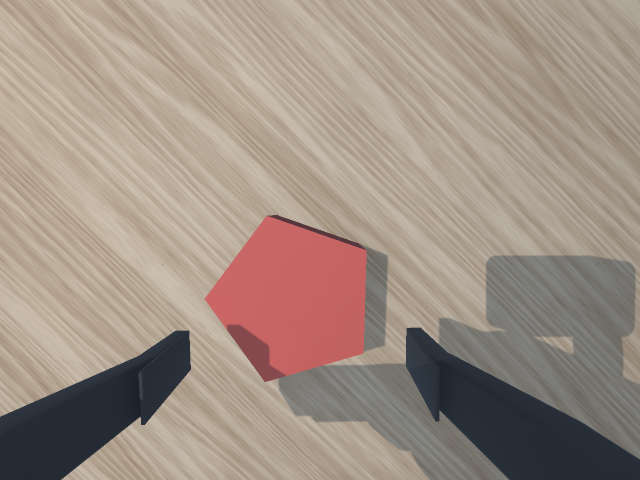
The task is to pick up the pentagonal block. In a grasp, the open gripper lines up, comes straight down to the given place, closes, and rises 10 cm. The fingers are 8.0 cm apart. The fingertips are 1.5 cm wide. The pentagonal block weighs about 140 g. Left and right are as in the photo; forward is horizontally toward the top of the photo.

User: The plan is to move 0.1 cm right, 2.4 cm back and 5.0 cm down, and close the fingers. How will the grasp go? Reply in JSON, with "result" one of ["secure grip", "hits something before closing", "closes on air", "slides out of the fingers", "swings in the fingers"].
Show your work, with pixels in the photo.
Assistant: Open fingertips: (227, 361) and (386, 359)
Their height above the table: 2.4 cm
Way in: clear.
The fingers overlap it by 1.5 cm from their tips.
They meet a corner or a slope.
That's too steep for friction to hold.
Answer: {"result": "slides out of the fingers"}
